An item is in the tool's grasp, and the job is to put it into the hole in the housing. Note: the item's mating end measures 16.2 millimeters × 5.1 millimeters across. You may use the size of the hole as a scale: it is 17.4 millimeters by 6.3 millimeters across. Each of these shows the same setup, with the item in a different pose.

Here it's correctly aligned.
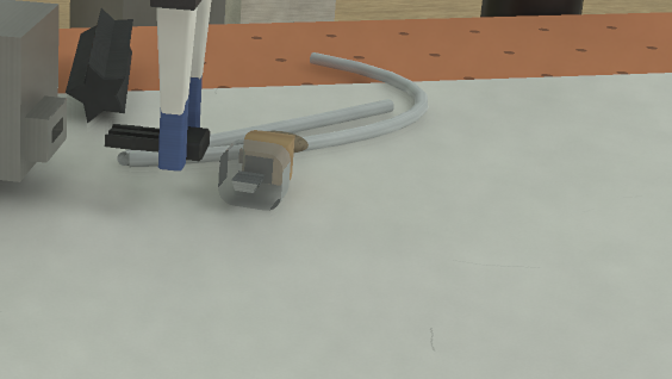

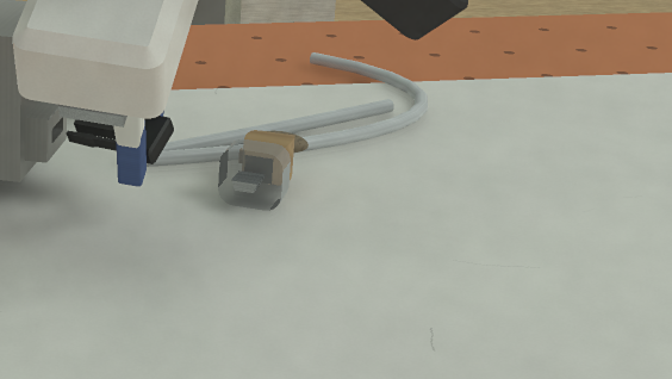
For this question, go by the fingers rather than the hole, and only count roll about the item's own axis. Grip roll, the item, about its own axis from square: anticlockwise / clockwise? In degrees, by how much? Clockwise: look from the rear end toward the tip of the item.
clockwise, 1°
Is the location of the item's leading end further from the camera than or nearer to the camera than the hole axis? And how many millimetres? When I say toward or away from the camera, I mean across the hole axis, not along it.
nearer, 3.9 mm
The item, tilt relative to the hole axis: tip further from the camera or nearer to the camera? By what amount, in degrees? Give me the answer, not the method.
further, 16°
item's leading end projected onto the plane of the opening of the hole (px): (55, 122)
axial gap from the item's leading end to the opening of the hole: 8.3 mm

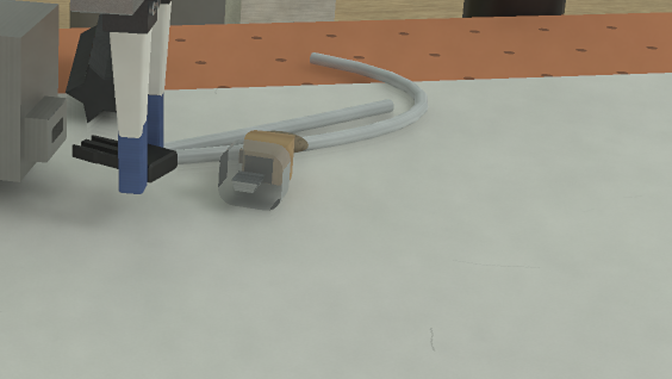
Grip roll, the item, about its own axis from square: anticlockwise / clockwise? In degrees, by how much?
0°
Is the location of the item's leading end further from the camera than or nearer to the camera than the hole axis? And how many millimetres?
further, 0.9 mm
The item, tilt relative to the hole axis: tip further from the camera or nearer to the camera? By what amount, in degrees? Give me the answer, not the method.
further, 21°
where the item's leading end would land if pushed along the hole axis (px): (56, 143)
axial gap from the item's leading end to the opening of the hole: 10.7 mm

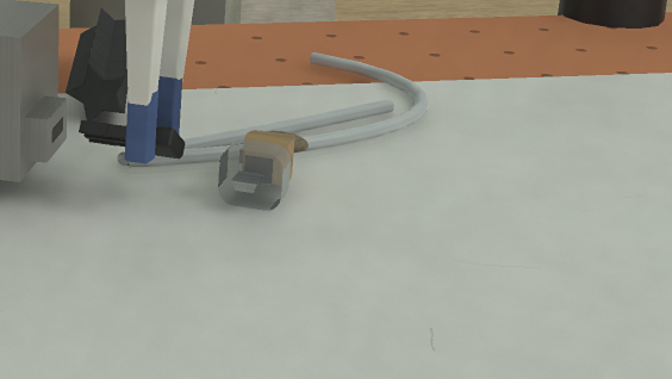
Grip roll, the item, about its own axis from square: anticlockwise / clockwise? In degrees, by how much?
clockwise, 28°
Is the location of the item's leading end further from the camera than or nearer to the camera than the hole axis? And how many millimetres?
further, 2.2 mm
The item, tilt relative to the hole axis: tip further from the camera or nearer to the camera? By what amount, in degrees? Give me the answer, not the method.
further, 8°
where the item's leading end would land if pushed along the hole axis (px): (59, 128)
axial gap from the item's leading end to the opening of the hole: 10.9 mm

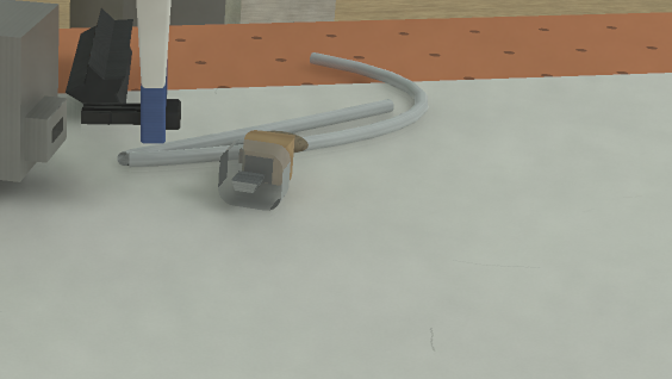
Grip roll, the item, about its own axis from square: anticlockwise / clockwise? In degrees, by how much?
clockwise, 5°
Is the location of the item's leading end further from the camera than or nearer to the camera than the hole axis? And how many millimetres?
nearer, 2.5 mm
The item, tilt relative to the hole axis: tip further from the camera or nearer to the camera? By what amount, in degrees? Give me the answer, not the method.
nearer, 9°
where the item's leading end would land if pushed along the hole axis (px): (58, 110)
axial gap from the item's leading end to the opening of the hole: 9.9 mm

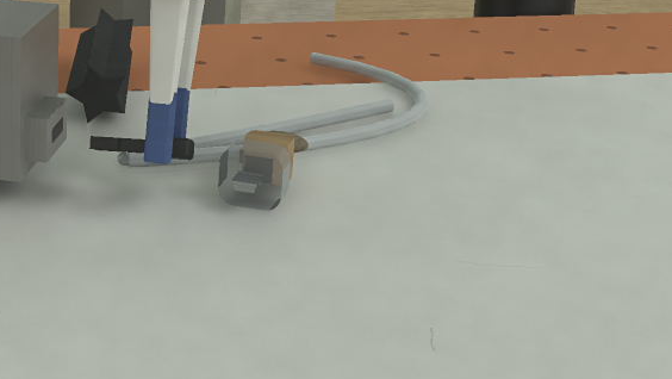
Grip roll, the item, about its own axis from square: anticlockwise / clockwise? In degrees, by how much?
clockwise, 6°
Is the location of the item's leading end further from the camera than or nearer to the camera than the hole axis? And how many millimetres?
nearer, 2.4 mm
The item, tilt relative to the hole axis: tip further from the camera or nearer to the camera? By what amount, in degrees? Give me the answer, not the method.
nearer, 2°
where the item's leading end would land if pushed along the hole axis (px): (55, 139)
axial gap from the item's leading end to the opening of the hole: 15.7 mm

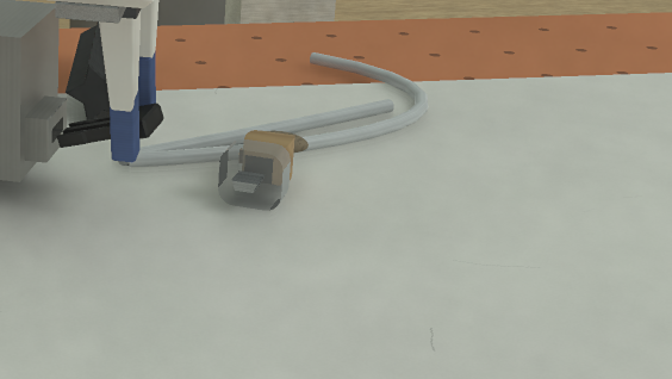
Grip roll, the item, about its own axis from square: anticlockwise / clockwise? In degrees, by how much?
clockwise, 11°
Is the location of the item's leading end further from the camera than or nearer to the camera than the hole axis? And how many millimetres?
nearer, 4.5 mm
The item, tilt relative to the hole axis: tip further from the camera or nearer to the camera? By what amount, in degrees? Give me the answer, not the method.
further, 14°
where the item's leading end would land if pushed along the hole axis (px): (54, 134)
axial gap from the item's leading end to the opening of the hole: 4.4 mm

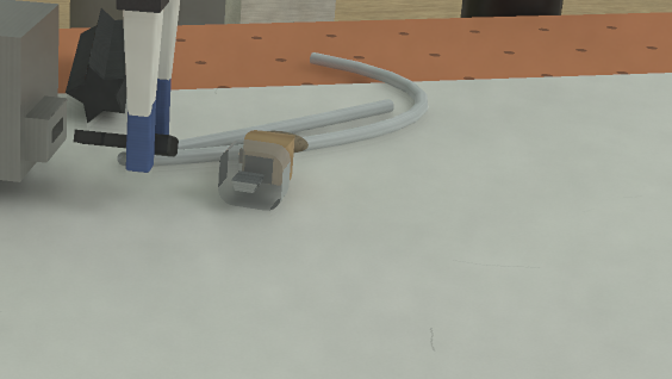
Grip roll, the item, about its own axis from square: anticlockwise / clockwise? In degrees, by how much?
clockwise, 22°
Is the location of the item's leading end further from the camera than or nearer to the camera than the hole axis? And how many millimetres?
further, 1.4 mm
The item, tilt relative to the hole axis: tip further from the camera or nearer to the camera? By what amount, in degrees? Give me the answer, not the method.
0°
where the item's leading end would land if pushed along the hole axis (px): (58, 134)
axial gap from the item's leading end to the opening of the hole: 8.3 mm
